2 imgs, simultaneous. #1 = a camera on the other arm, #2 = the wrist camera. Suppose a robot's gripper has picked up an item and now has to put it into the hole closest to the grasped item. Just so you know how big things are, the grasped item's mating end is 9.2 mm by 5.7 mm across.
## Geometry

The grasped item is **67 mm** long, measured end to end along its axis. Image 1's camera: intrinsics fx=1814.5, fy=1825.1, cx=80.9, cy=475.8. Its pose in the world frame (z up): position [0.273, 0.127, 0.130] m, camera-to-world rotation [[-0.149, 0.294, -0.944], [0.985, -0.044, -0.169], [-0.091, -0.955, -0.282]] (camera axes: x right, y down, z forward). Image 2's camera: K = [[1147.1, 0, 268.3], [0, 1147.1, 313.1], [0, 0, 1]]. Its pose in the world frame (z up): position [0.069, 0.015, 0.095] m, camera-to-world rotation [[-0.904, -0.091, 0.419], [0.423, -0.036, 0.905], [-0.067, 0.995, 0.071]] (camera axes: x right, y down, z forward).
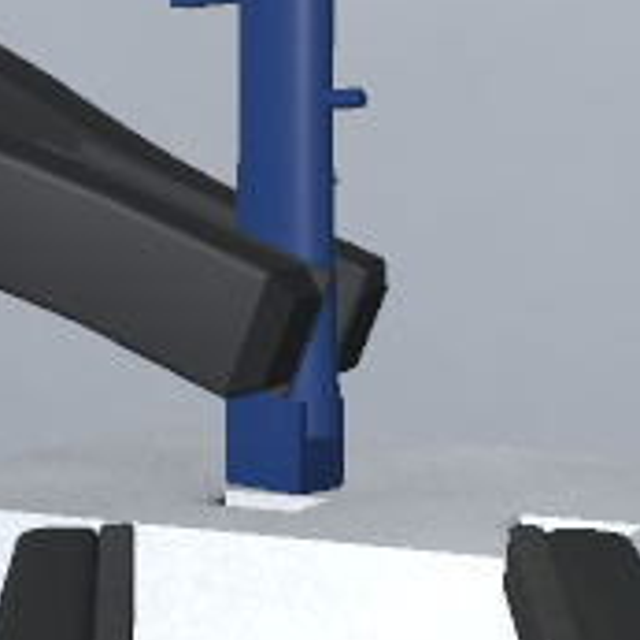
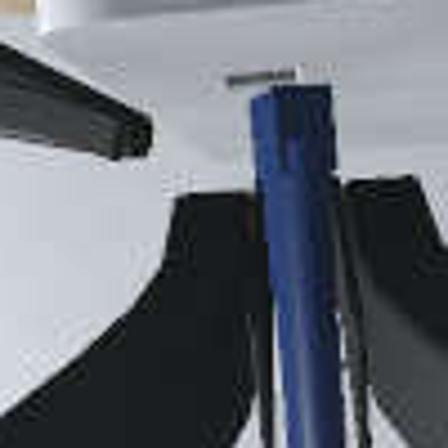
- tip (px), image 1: x=284, y=486
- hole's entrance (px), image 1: x=258, y=500
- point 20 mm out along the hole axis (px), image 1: x=258, y=275
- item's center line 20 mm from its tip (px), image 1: x=284, y=262
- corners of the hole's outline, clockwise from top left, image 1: x=195, y=501, x=226, y=491, x=321, y=499, x=293, y=510
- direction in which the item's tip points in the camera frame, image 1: [0.02, 0.99, 0.16]
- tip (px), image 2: x=288, y=91
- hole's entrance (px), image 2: x=264, y=80
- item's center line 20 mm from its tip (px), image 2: x=305, y=297
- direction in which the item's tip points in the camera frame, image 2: [-0.08, -0.99, -0.06]
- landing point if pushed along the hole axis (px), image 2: x=288, y=80
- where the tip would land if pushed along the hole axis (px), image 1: x=284, y=498

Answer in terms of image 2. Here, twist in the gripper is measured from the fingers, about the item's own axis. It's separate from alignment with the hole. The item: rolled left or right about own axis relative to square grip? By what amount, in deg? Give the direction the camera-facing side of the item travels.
17° right

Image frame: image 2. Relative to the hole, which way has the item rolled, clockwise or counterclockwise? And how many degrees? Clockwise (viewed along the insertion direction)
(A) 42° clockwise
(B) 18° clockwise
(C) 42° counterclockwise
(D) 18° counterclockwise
B

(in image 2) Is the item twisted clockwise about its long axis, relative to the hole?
yes

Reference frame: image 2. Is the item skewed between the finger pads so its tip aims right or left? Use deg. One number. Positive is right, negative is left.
0

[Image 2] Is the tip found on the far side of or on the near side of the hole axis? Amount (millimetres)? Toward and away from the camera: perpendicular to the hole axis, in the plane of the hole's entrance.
1.4 mm to the far side
